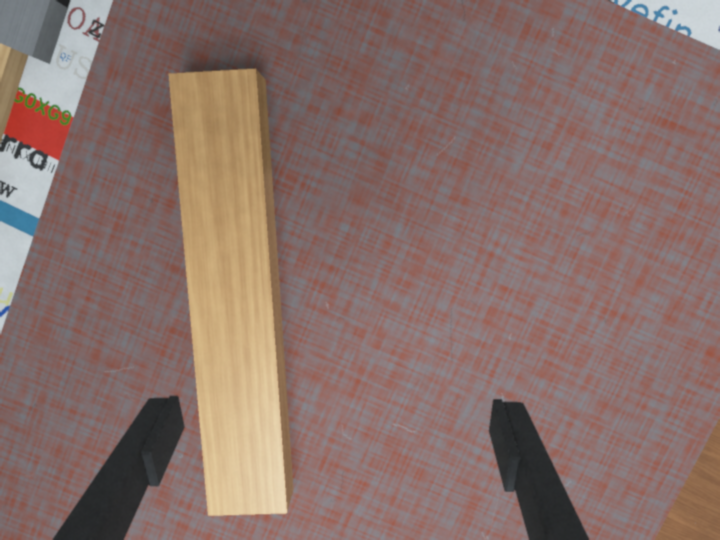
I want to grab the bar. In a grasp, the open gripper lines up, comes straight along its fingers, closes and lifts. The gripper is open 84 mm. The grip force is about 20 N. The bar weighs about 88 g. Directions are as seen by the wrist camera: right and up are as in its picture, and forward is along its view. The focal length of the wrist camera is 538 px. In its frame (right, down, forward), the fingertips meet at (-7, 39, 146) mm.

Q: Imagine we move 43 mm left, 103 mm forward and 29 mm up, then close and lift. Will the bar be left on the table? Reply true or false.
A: false

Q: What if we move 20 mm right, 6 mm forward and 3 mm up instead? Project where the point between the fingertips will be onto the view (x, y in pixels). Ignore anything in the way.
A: (408, 396)
